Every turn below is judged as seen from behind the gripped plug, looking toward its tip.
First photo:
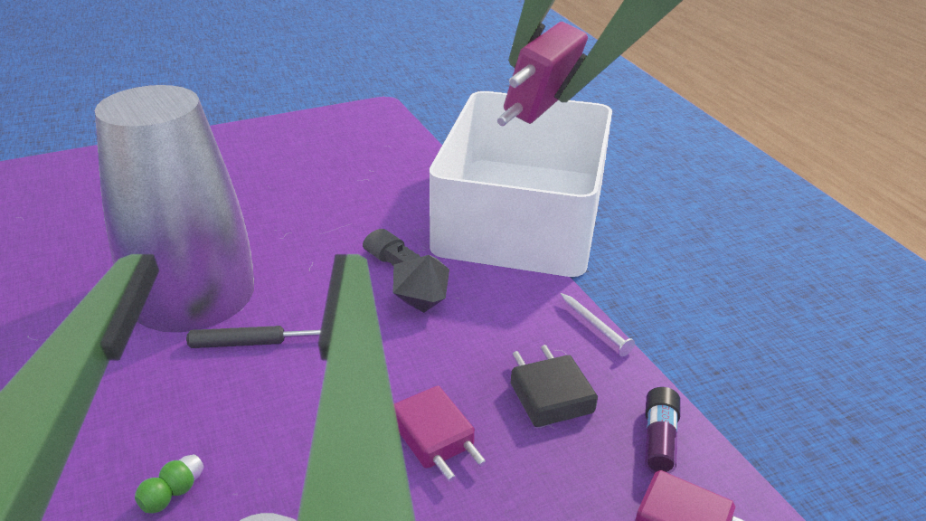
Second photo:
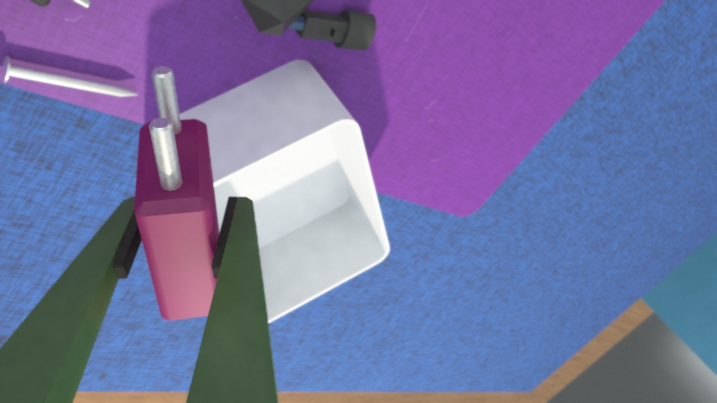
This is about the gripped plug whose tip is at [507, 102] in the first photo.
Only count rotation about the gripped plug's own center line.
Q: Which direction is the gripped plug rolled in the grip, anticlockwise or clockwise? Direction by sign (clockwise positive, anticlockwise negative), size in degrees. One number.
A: 12
